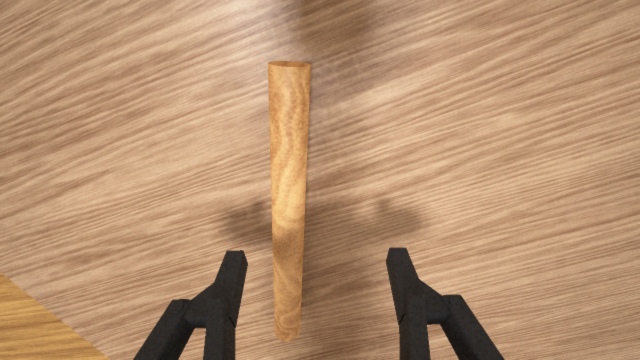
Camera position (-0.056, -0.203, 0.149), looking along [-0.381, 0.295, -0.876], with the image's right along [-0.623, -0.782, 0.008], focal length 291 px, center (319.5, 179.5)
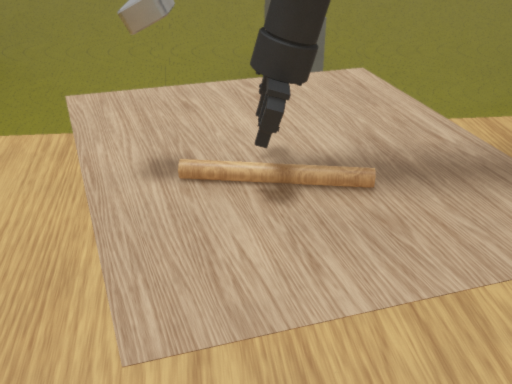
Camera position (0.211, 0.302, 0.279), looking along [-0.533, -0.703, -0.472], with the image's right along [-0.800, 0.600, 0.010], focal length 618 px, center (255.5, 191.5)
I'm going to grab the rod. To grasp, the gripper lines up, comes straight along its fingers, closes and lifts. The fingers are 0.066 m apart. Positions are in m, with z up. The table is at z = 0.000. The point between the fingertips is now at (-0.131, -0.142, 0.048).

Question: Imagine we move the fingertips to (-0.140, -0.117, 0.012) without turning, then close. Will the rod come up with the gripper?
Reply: Yes
